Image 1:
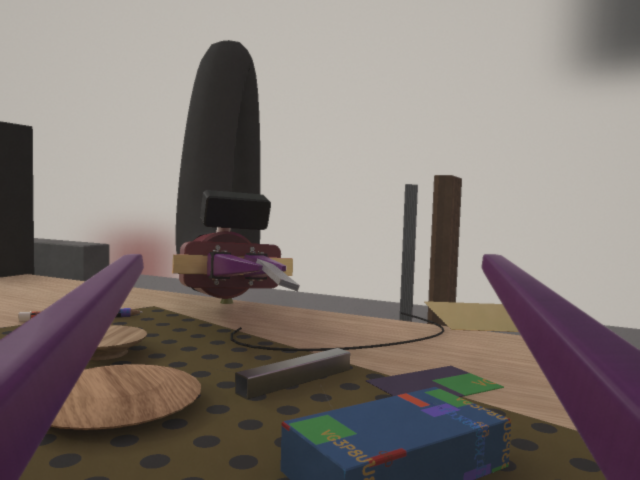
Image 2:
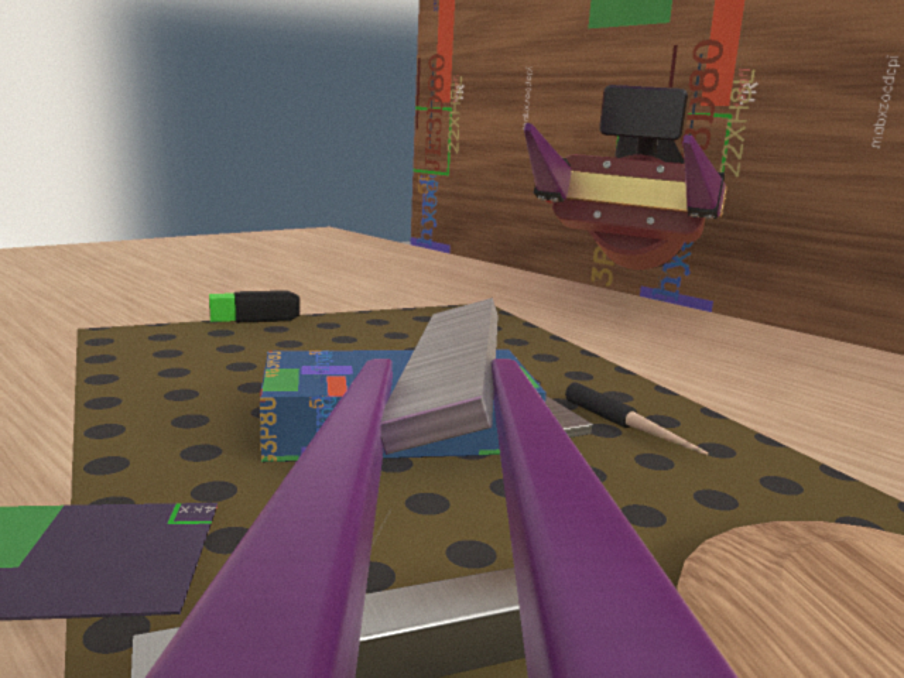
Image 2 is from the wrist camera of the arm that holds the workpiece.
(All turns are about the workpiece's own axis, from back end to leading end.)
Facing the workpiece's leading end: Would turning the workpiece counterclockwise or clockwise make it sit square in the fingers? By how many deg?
17° counterclockwise

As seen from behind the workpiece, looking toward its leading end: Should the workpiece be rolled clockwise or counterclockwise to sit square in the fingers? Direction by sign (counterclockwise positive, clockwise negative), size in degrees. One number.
-17

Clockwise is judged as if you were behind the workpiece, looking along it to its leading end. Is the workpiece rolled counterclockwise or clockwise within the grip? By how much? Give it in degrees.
17° counterclockwise

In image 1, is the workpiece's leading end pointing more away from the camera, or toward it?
Toward

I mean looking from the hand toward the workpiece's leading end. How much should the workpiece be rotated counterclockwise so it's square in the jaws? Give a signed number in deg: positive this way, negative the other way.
-17
